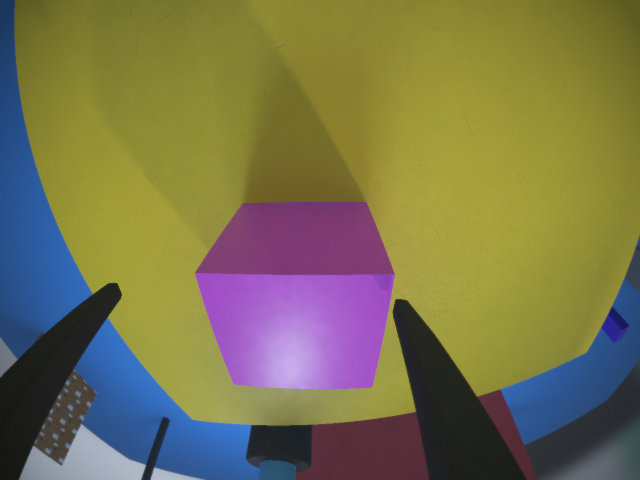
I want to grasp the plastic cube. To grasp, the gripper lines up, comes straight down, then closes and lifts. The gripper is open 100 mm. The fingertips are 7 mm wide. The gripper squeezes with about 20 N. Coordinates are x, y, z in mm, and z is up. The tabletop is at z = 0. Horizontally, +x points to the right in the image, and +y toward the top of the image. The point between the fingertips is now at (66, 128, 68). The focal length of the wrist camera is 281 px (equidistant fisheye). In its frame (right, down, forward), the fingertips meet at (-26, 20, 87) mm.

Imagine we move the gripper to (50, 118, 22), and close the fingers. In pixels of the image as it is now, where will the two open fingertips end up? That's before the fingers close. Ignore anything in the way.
(149, 250) and (338, 257)

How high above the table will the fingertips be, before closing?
22 mm

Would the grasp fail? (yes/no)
yes

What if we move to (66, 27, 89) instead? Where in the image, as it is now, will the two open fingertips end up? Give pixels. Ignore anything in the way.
(186, 448) and (365, 464)

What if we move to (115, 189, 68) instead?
(209, 93) and (561, 132)

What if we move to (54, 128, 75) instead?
(91, 296) and (360, 321)
